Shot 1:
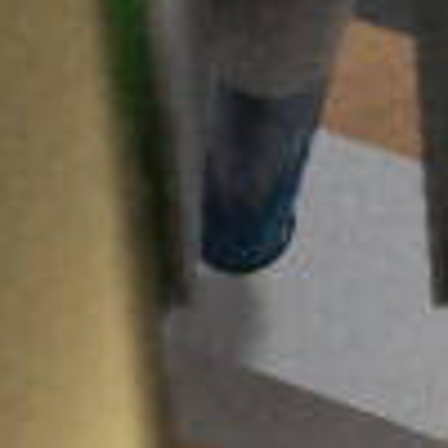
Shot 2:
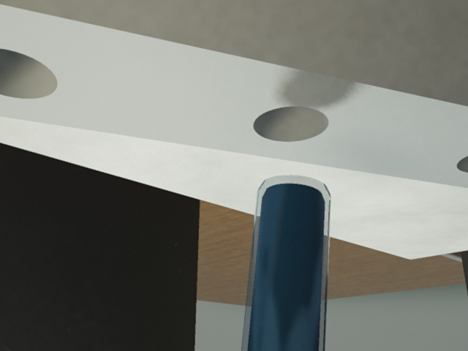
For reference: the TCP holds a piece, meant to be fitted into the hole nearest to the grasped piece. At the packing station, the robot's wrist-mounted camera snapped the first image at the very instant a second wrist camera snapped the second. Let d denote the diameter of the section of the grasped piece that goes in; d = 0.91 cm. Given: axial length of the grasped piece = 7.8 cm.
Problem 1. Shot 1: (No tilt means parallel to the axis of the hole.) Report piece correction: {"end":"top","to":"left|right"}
{"end":"top","to":"left"}

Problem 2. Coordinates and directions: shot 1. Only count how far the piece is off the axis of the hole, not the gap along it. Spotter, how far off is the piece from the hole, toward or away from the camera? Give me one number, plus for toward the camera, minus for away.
+3.3 mm

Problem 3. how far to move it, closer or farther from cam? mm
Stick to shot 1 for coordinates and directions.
farther, 3.3 mm

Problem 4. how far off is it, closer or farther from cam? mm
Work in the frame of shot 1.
closer, 3.3 mm
